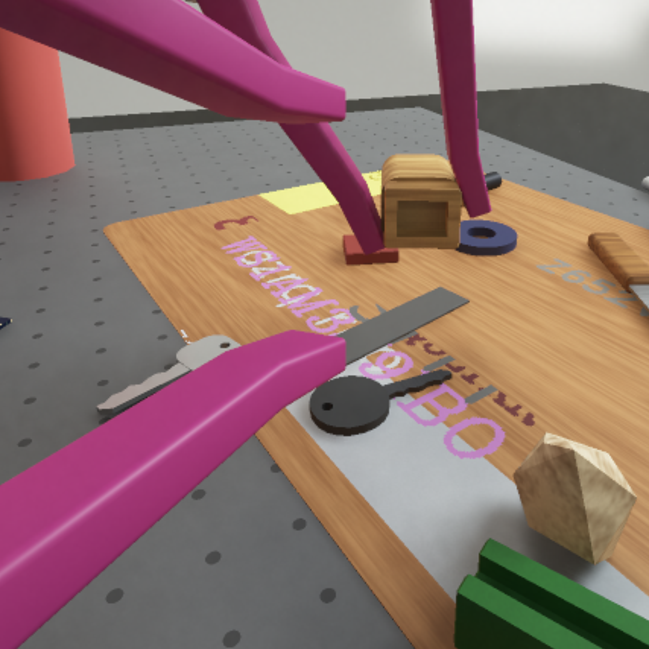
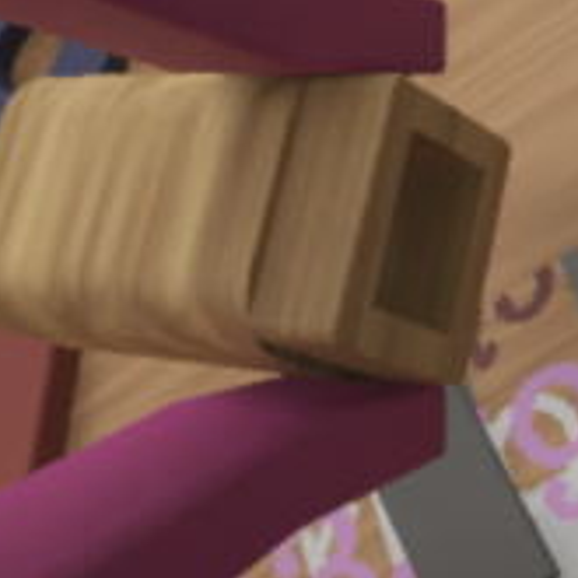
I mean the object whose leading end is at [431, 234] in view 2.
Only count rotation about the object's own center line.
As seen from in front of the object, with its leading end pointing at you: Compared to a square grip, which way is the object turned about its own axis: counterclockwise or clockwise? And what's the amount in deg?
20° clockwise
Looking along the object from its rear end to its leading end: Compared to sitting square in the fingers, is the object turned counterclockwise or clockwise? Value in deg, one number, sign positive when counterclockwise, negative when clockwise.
20
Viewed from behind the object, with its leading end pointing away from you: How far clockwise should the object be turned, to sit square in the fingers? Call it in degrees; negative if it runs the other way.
20
